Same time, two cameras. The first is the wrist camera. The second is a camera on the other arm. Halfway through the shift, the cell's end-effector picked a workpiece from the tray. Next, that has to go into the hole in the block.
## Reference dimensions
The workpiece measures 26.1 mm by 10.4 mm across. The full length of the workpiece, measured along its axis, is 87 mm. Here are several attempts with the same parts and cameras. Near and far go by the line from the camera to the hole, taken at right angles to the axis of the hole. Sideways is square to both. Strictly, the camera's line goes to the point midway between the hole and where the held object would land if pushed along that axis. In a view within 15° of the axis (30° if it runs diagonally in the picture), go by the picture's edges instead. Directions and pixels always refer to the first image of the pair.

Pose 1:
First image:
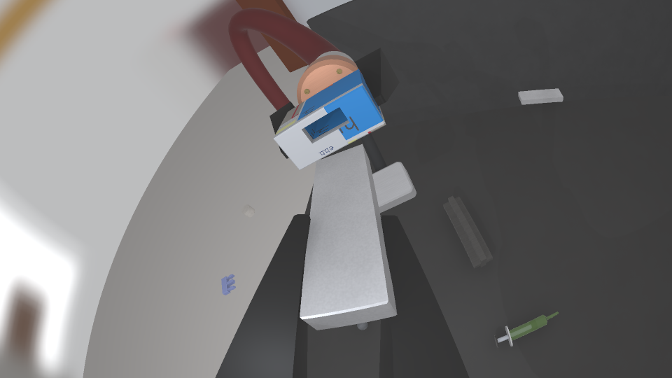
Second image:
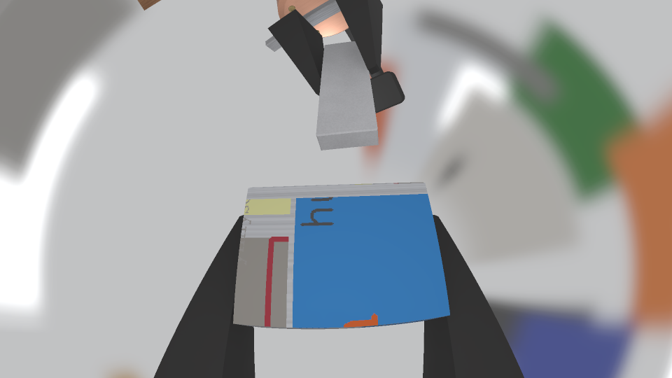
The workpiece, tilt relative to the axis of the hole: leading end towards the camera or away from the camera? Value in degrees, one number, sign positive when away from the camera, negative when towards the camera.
1
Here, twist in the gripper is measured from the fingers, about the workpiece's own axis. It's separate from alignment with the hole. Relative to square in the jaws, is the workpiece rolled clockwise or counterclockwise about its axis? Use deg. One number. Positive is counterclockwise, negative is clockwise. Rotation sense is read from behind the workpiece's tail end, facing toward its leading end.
23
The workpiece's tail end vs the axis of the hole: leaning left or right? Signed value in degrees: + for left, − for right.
-2
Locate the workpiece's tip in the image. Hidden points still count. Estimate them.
[342, 160]
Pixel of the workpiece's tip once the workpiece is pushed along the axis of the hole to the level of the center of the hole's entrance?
[343, 138]

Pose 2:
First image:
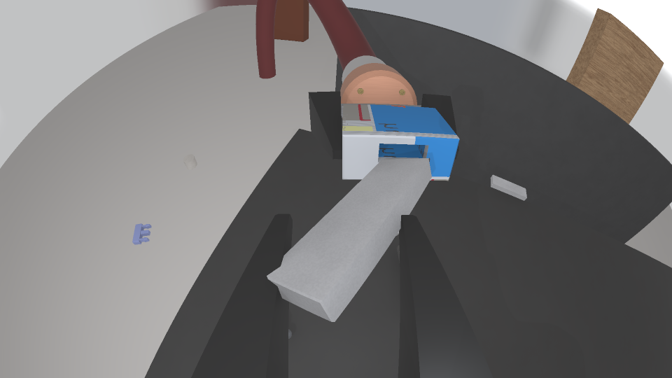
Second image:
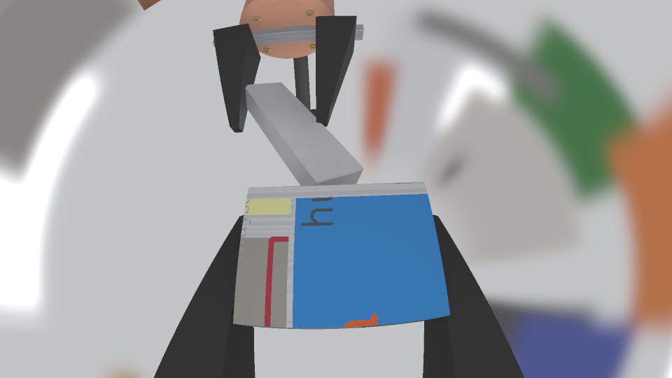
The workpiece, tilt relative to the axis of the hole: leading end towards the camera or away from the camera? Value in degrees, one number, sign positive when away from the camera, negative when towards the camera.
15
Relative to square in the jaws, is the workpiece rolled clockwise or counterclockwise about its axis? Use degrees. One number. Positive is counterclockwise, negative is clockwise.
21
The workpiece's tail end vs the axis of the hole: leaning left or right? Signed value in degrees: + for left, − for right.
29
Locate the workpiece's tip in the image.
[406, 167]
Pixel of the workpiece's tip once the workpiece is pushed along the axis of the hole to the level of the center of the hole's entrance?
[403, 156]
